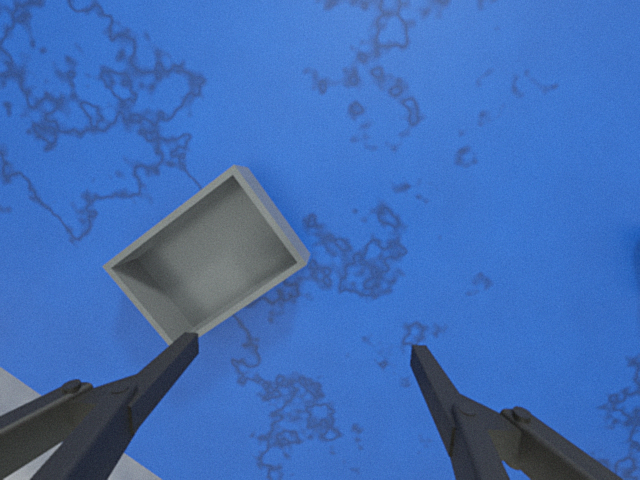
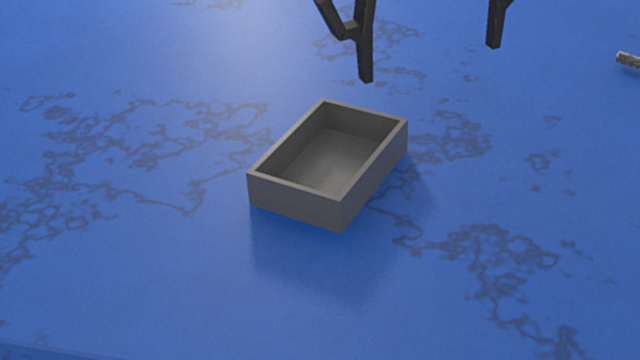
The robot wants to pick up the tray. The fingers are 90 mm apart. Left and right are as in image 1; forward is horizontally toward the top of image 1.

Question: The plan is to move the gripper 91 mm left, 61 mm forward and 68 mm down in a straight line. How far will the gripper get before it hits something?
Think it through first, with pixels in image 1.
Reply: Path of the gripper's tip: [303, 349] to [168, 196]
Height above the table: 83 mm to 15 mm
After 107 mm, a finger hits the tray at [261, 210].
Answer: About 107 mm
